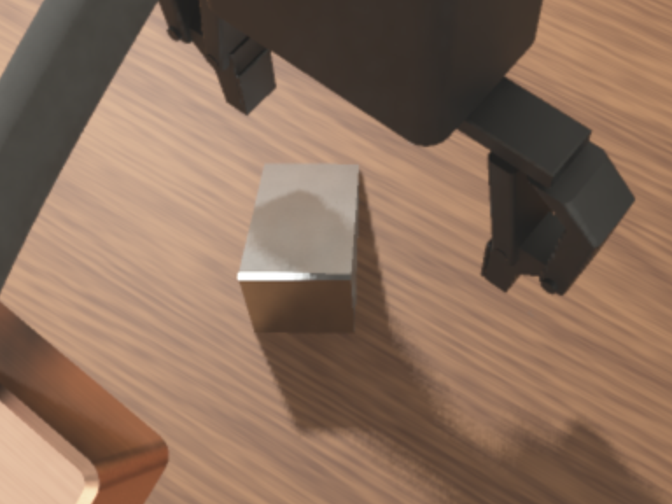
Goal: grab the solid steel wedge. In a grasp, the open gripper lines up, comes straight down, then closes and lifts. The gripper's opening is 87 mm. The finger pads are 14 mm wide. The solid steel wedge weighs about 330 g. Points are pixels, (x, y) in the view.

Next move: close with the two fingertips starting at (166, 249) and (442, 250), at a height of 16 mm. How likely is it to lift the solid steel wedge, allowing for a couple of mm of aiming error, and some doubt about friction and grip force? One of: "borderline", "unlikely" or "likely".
likely
